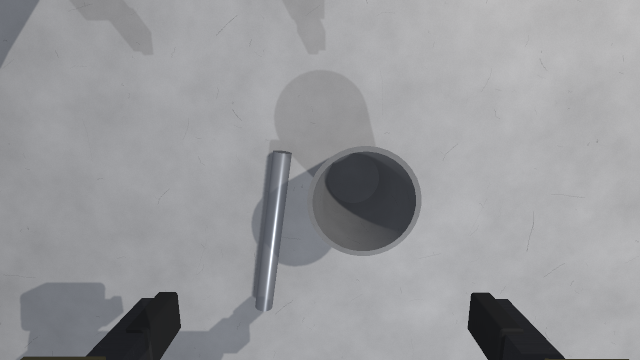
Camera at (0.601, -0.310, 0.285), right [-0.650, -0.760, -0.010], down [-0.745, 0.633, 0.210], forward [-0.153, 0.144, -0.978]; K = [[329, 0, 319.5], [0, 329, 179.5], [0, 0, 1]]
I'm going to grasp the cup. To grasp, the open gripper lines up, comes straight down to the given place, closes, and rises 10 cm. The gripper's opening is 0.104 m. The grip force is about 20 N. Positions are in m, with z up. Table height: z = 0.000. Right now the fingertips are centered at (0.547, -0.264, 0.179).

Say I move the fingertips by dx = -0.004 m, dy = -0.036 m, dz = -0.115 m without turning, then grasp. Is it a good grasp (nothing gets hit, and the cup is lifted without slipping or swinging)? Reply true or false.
true

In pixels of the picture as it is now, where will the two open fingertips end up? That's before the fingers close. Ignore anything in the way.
(291, 183) and (443, 183)
